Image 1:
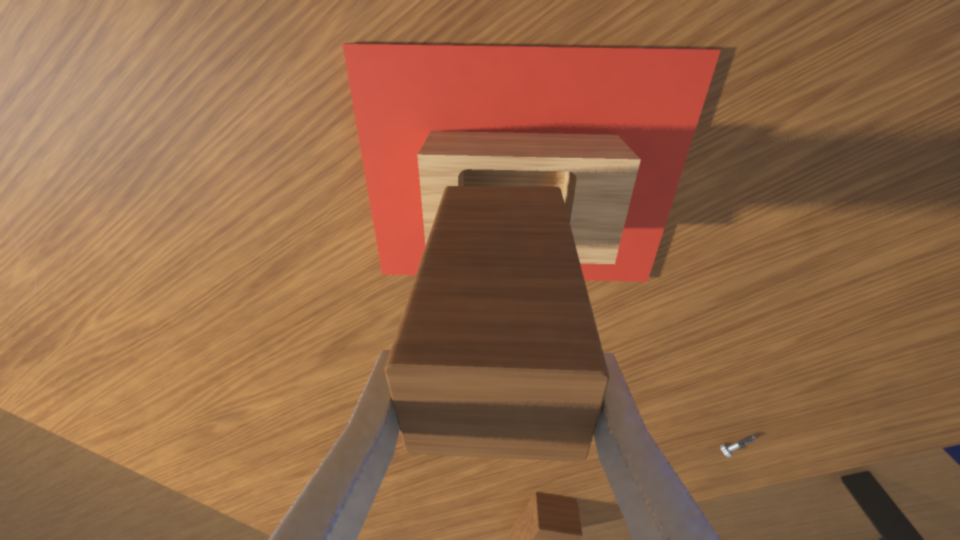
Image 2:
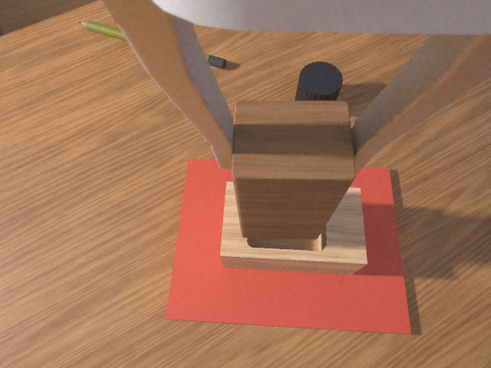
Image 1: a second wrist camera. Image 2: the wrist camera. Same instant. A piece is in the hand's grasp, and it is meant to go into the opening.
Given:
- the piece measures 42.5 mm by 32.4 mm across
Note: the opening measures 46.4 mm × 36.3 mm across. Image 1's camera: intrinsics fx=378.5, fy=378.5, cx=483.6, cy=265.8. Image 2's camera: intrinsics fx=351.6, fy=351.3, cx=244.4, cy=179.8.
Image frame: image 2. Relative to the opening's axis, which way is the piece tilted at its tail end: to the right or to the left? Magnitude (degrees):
1 deg left
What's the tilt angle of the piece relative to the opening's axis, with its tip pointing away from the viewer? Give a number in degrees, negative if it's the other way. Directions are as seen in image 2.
2
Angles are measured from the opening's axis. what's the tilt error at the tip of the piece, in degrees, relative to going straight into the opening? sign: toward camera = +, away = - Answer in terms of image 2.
-2°
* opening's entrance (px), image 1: [514, 212]
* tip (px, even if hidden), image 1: [501, 224]
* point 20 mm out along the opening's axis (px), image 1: [516, 236]
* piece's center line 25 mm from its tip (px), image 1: [500, 262]
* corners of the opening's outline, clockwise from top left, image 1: [457, 168], [578, 171], [565, 251], [460, 248]
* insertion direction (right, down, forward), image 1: [0.03, -0.56, 0.83]
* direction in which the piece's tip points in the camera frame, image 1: [0.06, -0.59, 0.81]
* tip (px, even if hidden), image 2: [279, 211]
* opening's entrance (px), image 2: [286, 219]
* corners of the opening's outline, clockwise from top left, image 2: [249, 190], [324, 193], [326, 251], [246, 247]
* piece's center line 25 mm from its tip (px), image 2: [282, 195]
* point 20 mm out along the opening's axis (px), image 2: [290, 207]
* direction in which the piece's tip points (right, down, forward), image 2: [0.03, 0.40, 0.91]
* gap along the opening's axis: 12.1 mm
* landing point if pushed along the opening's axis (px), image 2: [277, 218]
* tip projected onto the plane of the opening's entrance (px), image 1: [501, 211]
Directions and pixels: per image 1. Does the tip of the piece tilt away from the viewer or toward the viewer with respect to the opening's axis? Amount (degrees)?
2 deg toward
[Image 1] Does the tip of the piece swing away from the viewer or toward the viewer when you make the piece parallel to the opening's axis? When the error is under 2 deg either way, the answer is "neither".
neither
